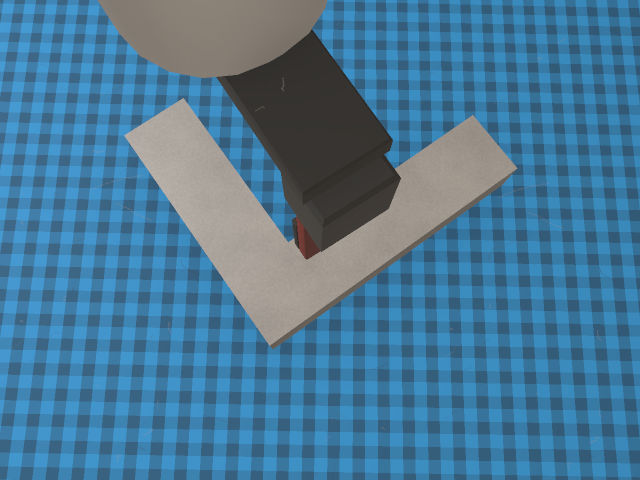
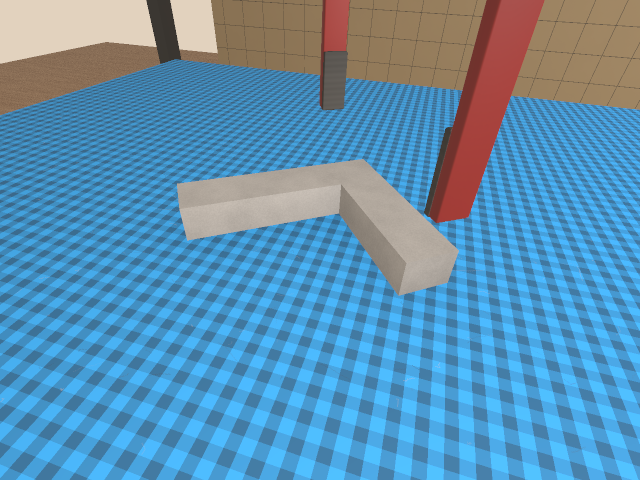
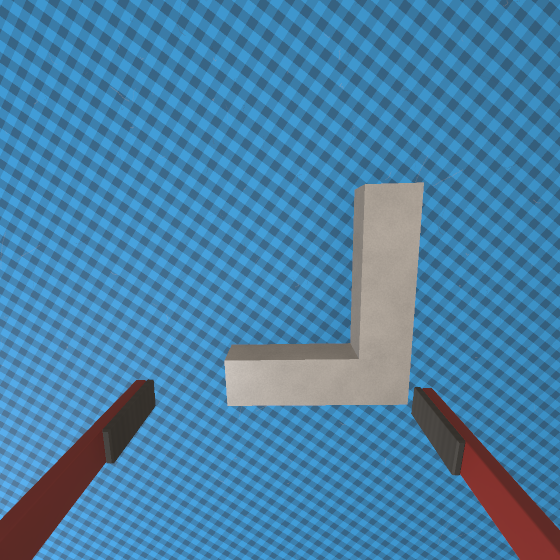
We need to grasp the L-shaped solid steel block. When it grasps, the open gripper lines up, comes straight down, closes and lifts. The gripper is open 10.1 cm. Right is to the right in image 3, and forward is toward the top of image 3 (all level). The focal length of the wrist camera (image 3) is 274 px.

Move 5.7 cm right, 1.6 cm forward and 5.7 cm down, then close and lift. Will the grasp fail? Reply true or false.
false

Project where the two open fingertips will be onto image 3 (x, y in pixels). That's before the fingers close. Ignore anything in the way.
[294, 310] and [469, 314]
